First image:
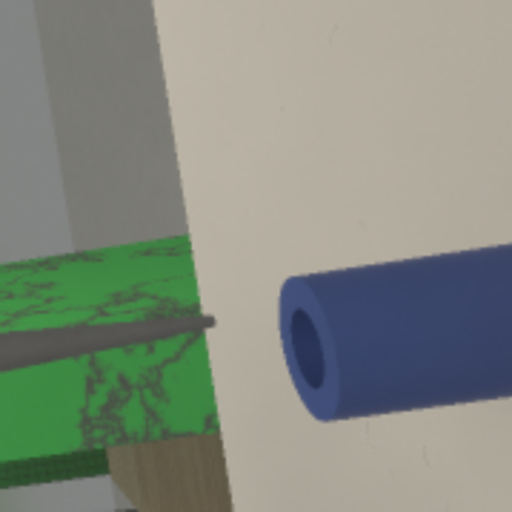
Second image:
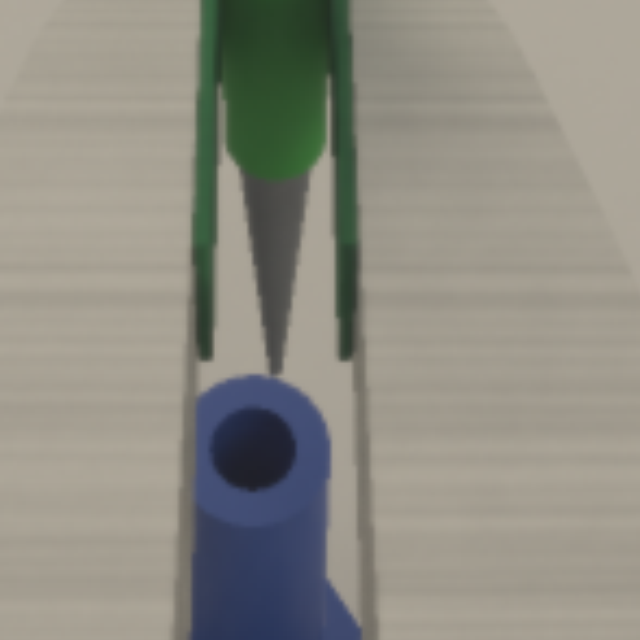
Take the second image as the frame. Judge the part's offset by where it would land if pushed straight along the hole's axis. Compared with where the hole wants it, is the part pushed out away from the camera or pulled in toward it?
Pushed out

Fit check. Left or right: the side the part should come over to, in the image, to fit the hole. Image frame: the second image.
Left
